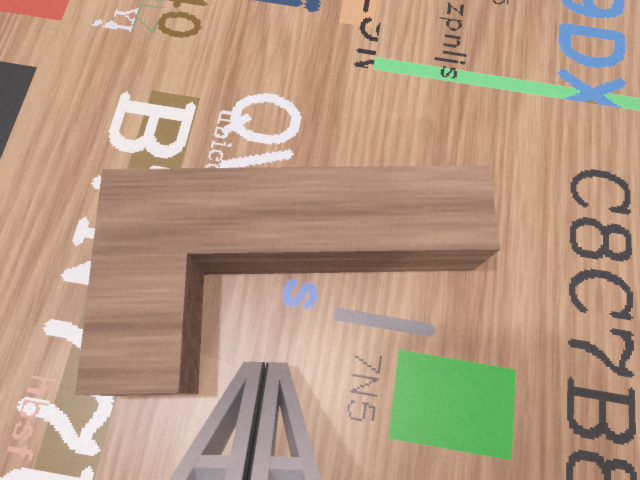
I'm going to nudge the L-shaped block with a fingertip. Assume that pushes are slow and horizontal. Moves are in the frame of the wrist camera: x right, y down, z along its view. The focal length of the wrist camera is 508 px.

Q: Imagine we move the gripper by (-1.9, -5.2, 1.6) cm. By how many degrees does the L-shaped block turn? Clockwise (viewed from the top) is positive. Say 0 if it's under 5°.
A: 32
